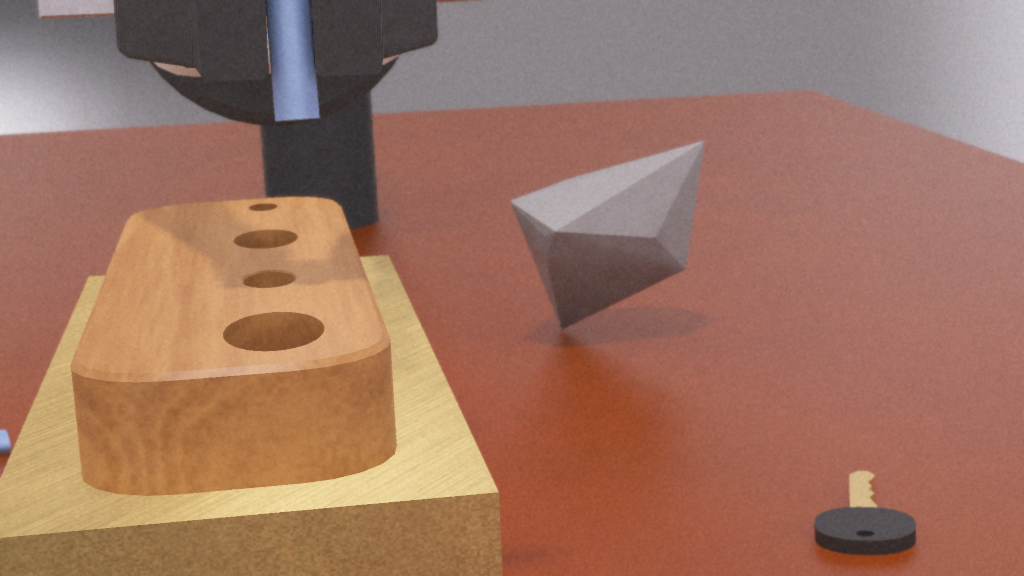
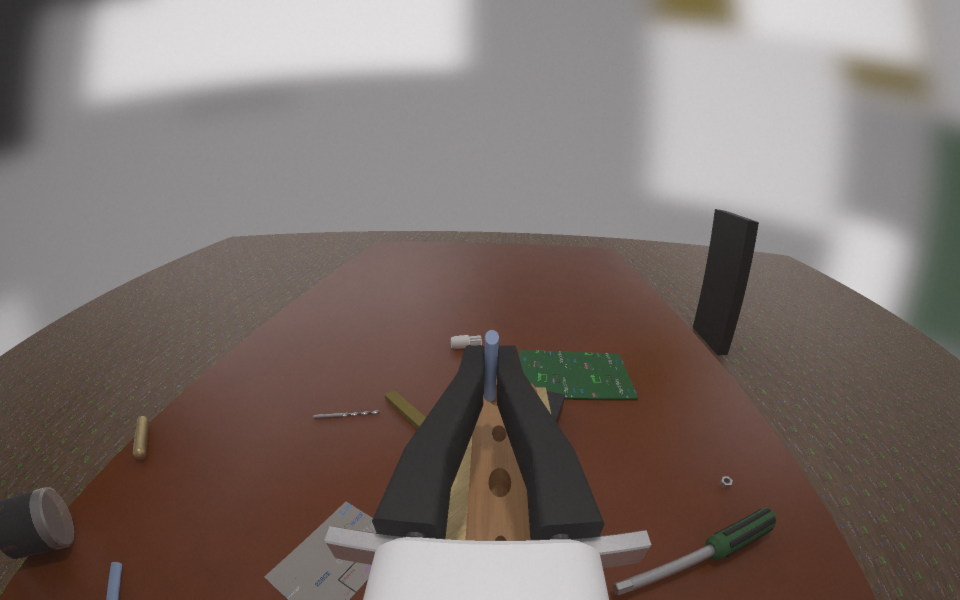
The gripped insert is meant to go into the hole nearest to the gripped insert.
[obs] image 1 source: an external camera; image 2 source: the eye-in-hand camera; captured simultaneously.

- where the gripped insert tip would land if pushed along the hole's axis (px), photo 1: [308, 281]
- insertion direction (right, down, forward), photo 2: [-0.01, 0.93, 0.38]
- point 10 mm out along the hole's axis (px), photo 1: [264, 208]
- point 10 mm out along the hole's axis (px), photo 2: [499, 418]
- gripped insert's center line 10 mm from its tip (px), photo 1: [291, 45]
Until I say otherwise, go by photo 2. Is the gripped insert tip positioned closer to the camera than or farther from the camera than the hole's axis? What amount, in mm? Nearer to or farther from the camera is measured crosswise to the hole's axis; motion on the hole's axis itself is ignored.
4 mm farther
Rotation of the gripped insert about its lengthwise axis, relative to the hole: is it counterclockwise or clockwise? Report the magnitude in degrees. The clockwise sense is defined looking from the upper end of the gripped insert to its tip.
0°
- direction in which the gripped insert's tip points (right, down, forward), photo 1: [0.08, 0.99, 0.09]
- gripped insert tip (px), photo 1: [297, 119]
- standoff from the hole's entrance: 23 mm
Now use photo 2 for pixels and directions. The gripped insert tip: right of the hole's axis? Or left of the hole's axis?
left
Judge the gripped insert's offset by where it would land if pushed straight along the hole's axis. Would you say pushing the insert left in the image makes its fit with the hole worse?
Yes
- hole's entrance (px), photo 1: [269, 278]
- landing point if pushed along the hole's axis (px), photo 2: [488, 427]
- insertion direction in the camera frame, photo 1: [0.05, 0.98, 0.20]
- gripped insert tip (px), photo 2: [489, 393]
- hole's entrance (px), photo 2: [499, 433]
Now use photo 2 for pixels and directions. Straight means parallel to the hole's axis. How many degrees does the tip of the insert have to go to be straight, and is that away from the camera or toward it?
7°, toward the camera
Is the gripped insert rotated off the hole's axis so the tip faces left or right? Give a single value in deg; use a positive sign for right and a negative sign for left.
-1
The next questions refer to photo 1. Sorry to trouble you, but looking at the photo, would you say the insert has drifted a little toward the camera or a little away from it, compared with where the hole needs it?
toward
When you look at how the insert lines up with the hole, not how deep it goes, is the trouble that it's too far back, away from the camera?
No
